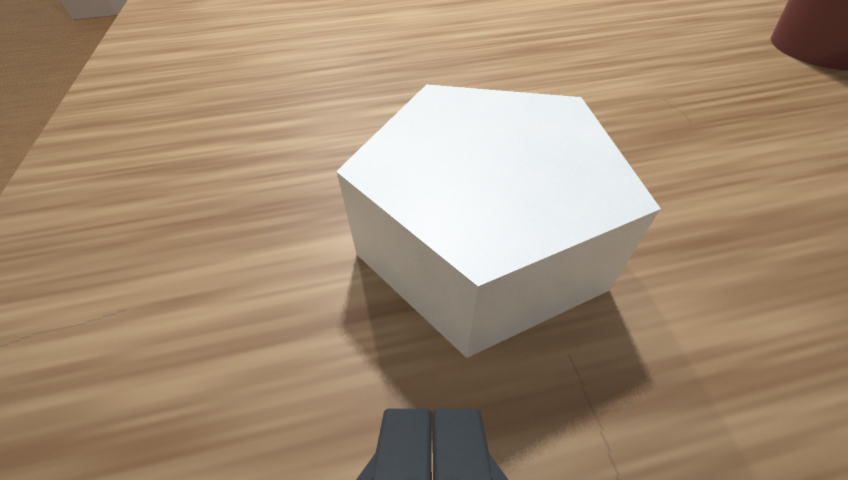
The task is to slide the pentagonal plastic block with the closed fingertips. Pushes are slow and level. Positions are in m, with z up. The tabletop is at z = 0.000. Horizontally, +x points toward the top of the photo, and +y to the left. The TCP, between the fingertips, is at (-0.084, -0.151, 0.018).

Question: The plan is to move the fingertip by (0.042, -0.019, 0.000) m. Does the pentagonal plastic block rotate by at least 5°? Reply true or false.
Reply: true
